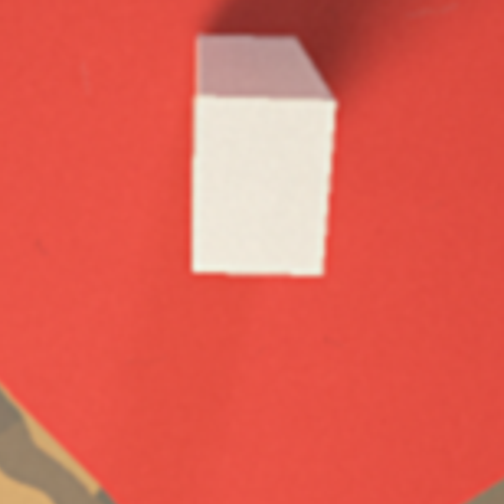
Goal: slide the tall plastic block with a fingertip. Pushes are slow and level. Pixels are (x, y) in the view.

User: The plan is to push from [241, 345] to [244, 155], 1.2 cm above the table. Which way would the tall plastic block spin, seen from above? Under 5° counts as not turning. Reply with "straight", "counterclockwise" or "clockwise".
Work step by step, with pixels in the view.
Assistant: In the view, it goes mostly up.
The center of mass is at [251, 138]. Projected to the push's height, it's at [245, 112].
The push's line passes through the center of mass.
Pushing up, through the center of mass, slides it with almost no turn.
Answer: straight
